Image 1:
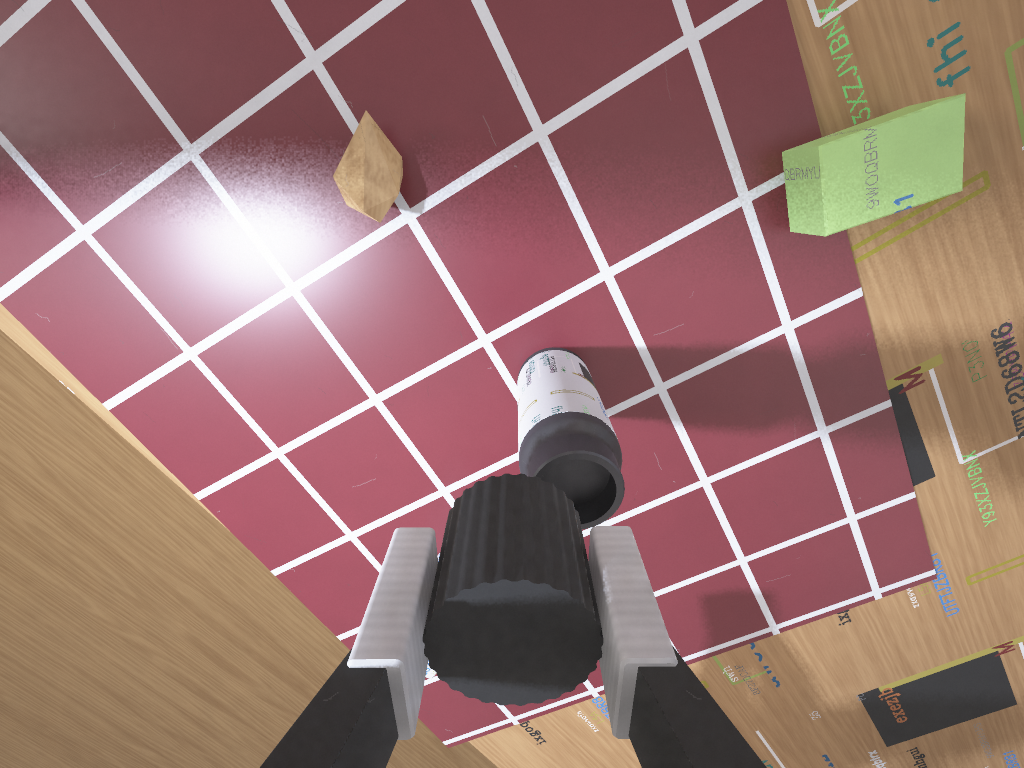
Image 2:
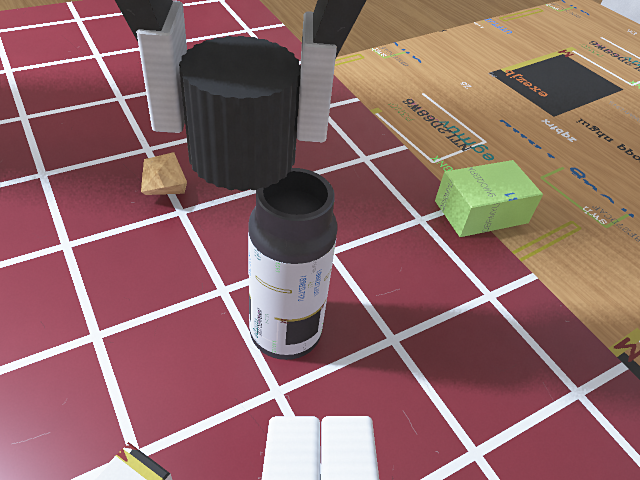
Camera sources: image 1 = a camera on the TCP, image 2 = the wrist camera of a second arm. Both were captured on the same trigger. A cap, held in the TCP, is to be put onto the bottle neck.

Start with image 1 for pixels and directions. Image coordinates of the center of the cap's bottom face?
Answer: (513, 529)
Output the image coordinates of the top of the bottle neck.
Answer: (576, 493)
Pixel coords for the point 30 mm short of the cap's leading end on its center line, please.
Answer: (513, 642)
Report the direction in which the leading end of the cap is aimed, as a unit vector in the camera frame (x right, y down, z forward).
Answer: [0.00, -0.39, 0.92]
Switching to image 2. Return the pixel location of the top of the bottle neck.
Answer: (295, 192)
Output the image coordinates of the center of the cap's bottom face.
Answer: (242, 155)
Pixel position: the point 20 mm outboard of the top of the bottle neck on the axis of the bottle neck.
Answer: (299, 143)
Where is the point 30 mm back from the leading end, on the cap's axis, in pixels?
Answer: (241, 68)
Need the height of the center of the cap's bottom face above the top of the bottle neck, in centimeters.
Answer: 1.41 cm
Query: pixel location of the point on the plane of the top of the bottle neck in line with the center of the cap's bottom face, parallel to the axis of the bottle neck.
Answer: (243, 189)
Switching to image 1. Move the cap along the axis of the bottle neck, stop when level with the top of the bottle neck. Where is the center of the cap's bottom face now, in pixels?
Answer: (513, 494)
